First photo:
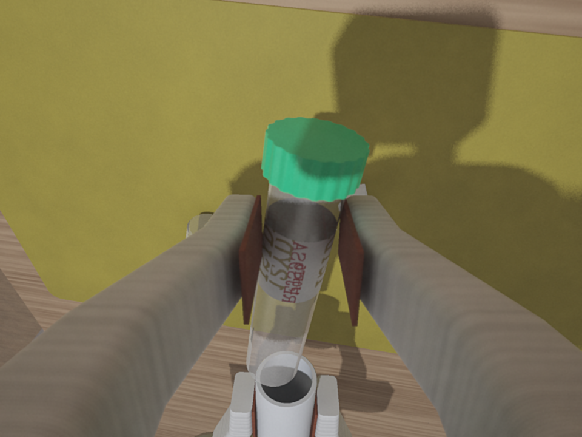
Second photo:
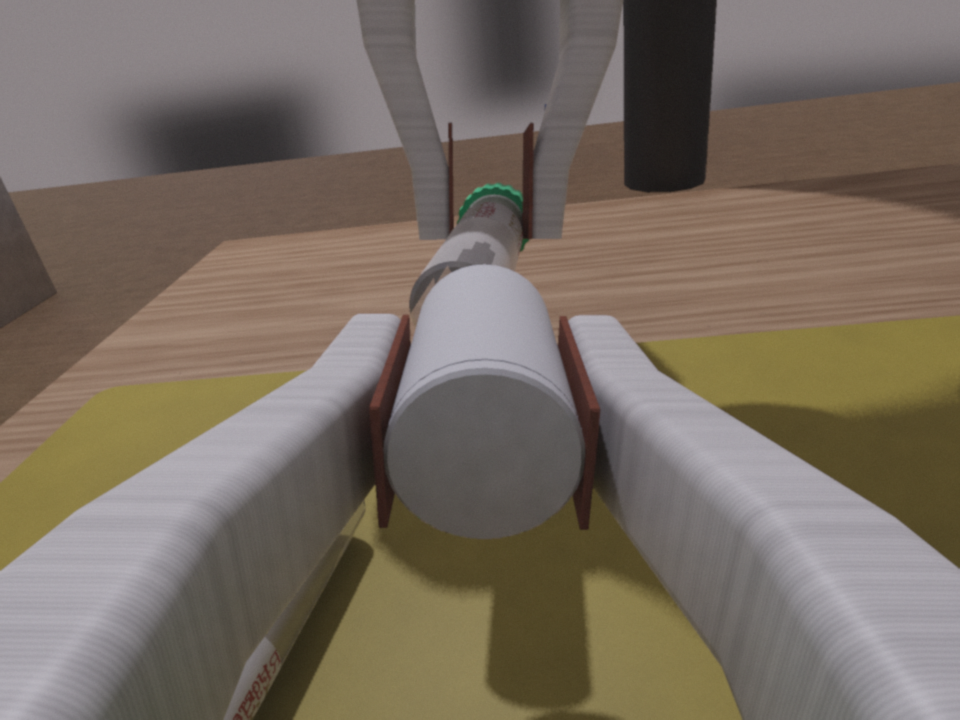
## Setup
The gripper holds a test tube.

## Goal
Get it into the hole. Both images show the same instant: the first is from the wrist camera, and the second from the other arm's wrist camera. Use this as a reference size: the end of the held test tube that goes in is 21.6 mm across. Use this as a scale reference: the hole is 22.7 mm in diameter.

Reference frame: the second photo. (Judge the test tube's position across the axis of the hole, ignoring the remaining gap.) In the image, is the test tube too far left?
Yes

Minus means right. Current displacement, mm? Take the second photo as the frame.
6.2 mm

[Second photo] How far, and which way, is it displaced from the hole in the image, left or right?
6.2 mm left

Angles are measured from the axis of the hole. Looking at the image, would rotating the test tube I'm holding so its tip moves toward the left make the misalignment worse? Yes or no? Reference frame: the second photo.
Yes

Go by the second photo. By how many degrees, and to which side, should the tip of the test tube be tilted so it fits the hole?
6° to the right

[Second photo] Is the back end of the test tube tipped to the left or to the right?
right
